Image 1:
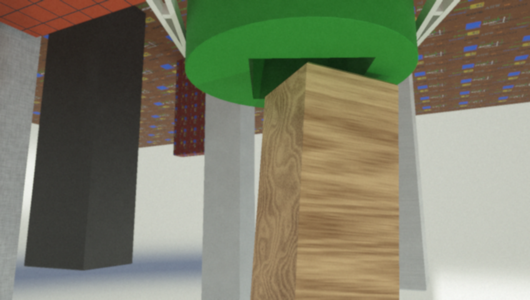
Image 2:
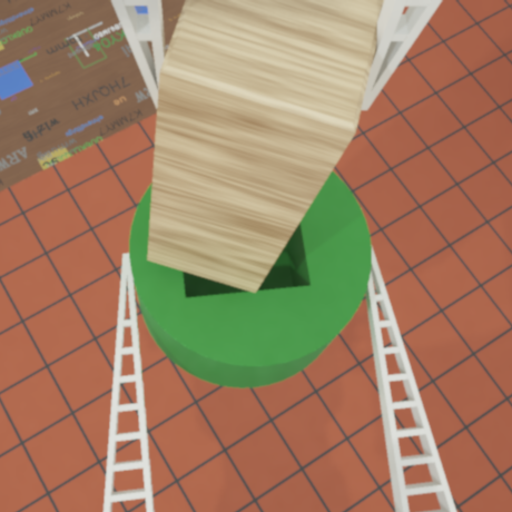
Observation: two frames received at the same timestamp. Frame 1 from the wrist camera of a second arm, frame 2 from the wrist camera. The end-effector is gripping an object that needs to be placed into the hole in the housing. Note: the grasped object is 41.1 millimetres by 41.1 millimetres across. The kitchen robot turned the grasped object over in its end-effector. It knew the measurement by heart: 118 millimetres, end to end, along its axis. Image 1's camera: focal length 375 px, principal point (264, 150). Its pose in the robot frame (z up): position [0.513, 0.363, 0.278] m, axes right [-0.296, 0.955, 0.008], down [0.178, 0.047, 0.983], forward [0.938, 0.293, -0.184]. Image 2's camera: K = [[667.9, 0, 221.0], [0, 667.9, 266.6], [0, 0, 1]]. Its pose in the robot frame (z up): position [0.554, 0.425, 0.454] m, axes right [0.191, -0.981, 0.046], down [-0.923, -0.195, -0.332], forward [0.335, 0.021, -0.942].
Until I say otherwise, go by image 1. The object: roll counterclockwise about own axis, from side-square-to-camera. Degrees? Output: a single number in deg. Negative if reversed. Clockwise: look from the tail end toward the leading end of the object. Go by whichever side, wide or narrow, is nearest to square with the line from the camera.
-30
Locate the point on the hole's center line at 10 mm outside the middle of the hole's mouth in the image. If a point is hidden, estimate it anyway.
(306, 103)
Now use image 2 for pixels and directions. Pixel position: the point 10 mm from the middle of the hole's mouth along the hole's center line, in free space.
(242, 222)
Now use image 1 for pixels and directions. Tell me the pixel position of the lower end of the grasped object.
(326, 89)
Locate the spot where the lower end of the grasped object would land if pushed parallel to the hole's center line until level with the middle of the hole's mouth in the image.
(326, 82)
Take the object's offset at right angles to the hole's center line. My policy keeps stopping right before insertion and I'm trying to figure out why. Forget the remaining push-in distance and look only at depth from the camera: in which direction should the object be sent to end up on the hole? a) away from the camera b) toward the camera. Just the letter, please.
b
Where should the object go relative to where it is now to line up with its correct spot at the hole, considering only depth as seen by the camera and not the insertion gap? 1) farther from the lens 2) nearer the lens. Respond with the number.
2
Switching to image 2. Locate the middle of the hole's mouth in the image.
(240, 233)
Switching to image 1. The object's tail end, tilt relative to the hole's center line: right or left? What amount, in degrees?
4 degrees left
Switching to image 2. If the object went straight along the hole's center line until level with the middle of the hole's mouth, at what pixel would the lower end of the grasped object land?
(215, 230)
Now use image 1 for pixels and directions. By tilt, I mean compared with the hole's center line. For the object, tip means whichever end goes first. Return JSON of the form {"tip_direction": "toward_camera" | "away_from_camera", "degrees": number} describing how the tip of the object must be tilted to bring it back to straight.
{"tip_direction": "toward_camera", "degrees": 2}
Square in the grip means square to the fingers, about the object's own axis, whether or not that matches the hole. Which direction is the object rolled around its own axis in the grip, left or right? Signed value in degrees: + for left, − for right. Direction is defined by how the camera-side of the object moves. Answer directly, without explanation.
-16
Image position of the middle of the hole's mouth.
(305, 81)
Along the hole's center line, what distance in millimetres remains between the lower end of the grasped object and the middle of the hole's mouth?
3 mm
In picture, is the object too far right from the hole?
Yes
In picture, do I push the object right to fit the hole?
No
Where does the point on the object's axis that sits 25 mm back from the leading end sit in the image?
(324, 145)
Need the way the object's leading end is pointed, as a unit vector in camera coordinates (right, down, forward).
[0.07, -0.98, 0.21]
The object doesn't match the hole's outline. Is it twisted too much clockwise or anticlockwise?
clockwise
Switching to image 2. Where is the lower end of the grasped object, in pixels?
(216, 227)
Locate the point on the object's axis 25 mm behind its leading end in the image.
(224, 200)
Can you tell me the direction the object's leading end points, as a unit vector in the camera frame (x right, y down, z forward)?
[-0.13, 0.31, 0.94]
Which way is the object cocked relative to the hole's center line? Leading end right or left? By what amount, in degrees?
5 degrees left
